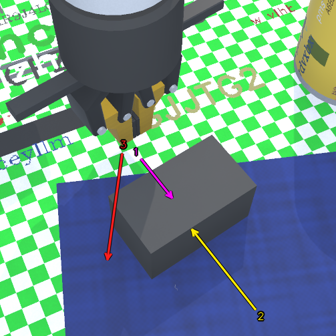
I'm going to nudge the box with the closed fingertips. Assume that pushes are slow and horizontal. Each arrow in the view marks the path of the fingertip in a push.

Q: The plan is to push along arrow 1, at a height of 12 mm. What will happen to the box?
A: It slides along with almost no turn.
